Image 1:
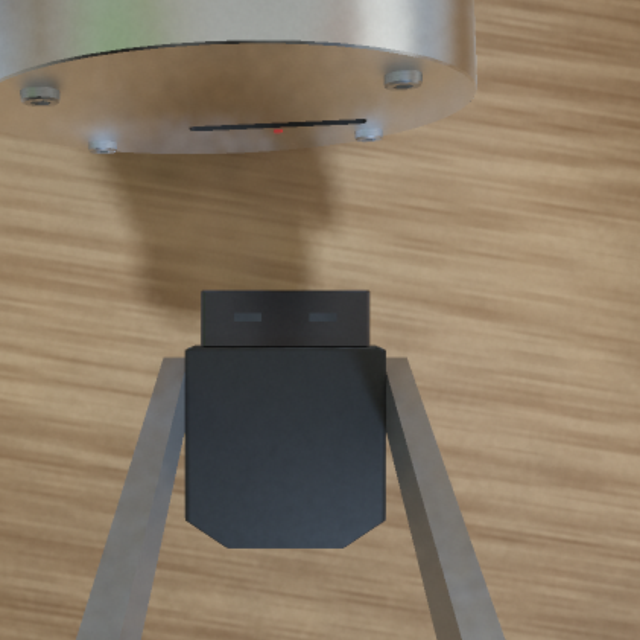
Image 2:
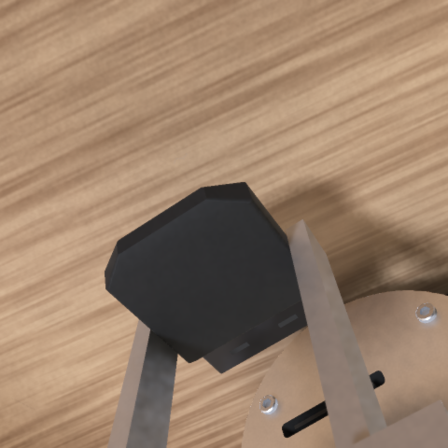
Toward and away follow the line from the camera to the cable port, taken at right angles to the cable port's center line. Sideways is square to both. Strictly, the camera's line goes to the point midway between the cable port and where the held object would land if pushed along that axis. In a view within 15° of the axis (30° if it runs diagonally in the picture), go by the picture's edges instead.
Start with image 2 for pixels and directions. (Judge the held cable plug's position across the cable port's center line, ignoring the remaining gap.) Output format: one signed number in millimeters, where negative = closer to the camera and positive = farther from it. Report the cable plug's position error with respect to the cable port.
4.2

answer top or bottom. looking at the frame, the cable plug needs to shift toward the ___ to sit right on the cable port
bottom

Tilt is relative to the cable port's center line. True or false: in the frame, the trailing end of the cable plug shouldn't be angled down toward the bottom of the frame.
False
